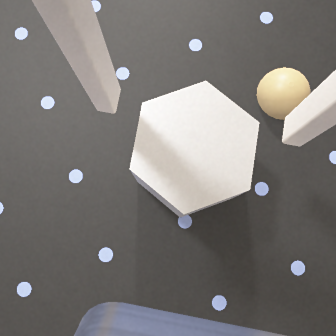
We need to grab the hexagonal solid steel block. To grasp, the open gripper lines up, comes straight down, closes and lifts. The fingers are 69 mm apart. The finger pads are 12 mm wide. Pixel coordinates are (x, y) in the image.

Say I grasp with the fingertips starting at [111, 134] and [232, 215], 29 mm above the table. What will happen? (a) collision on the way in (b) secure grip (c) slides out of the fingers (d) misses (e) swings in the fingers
c
